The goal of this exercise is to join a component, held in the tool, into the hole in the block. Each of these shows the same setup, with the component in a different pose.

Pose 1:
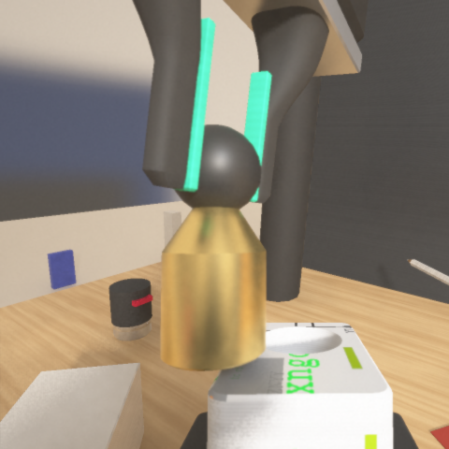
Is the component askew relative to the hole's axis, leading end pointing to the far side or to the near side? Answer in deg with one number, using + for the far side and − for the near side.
0

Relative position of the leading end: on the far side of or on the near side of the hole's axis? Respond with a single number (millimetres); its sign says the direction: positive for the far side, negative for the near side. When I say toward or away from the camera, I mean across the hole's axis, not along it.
-13.9

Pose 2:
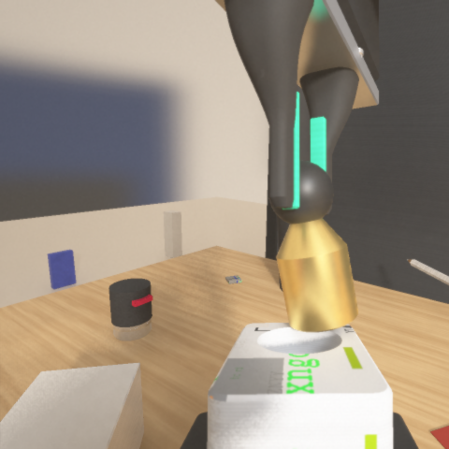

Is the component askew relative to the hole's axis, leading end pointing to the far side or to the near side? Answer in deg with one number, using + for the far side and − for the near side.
7

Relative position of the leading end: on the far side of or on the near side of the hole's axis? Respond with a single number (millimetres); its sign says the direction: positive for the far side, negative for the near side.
11.7

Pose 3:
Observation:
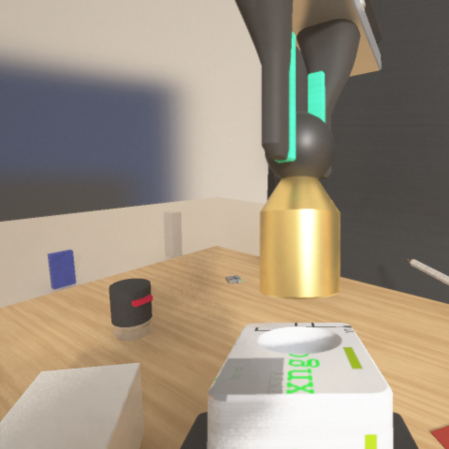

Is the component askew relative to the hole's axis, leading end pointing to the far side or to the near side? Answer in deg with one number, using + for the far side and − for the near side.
0

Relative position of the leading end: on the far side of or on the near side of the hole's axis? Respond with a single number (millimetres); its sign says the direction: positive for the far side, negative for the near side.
0.0

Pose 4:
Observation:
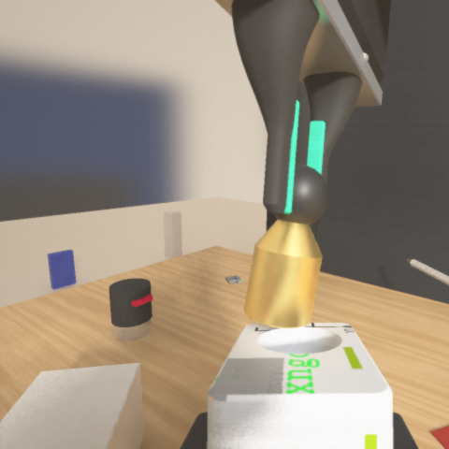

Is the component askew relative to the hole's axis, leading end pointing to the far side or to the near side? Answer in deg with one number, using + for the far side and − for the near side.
5

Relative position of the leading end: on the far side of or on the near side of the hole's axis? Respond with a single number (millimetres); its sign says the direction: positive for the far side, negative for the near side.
14.9
